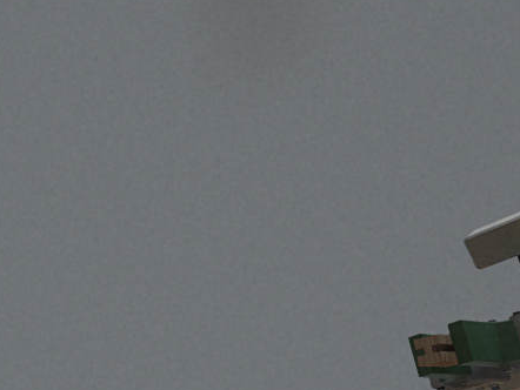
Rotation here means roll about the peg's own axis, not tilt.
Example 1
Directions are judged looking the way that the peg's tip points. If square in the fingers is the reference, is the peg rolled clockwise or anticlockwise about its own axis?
Anticlockwise
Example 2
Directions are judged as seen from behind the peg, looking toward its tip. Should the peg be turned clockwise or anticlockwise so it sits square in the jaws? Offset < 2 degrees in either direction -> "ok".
Clockwise
